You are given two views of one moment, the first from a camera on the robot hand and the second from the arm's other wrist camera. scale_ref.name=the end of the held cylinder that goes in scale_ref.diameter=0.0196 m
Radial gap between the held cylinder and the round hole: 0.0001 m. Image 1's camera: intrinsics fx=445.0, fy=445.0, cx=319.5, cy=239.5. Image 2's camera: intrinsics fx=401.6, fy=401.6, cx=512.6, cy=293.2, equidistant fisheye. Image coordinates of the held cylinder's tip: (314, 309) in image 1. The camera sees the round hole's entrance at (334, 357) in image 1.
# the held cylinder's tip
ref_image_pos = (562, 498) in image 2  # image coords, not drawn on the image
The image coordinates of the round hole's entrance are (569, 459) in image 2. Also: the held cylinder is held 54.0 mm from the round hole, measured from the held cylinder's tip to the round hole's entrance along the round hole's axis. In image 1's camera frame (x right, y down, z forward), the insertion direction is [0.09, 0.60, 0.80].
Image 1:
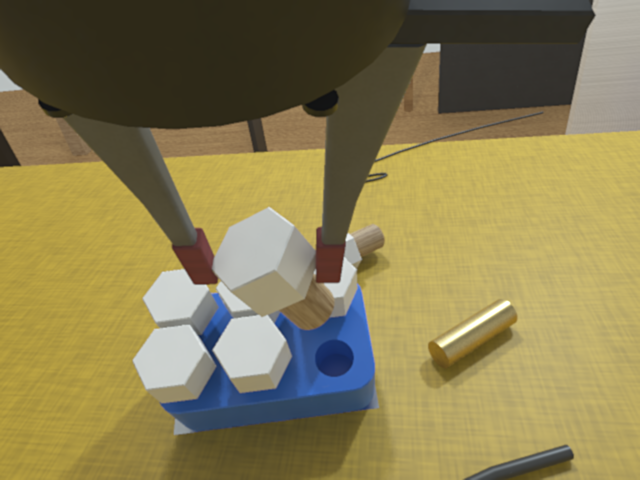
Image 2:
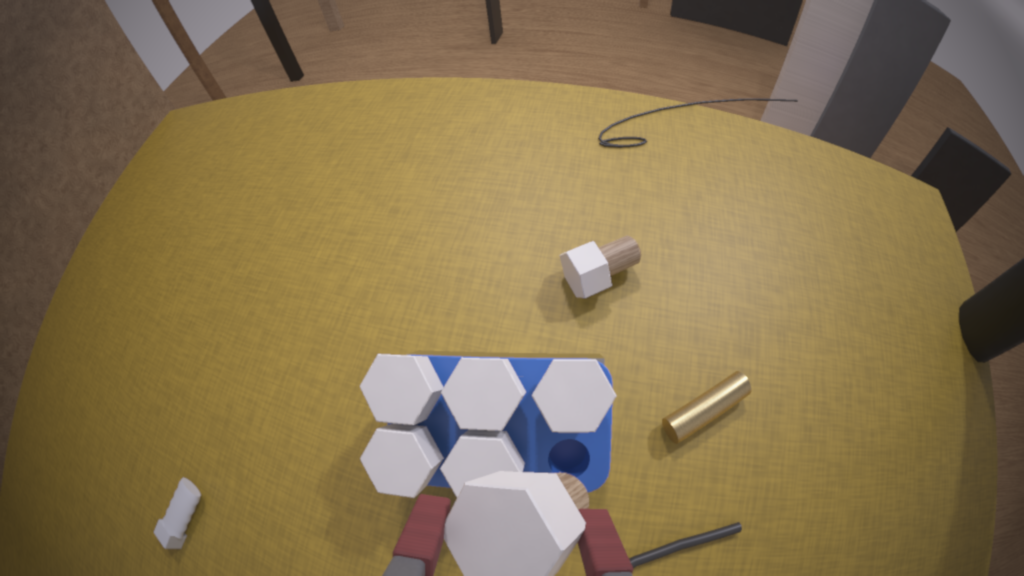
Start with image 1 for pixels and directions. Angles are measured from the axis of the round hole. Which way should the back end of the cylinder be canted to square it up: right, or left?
It should be canted right.
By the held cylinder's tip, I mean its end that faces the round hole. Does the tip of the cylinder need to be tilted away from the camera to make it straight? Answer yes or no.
yes
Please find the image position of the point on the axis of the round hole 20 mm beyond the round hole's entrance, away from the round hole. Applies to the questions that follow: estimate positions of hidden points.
(331, 341)
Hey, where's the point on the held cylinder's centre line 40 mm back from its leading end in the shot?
(260, 257)
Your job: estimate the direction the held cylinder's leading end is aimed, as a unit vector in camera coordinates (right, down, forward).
[0.46, 0.56, 0.69]
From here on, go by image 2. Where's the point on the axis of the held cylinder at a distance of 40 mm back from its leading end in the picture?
(508, 534)
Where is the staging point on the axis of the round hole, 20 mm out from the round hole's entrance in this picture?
(571, 470)
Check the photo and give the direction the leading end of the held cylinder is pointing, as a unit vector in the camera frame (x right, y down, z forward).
[0.45, 0.22, 0.87]
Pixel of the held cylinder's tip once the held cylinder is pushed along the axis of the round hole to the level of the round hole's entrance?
(559, 460)
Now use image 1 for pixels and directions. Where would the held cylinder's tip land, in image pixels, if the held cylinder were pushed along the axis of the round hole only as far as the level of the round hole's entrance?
(325, 360)
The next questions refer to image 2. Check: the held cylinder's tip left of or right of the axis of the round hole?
Left
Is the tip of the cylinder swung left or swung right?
It's swung right.
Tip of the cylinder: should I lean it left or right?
Left.
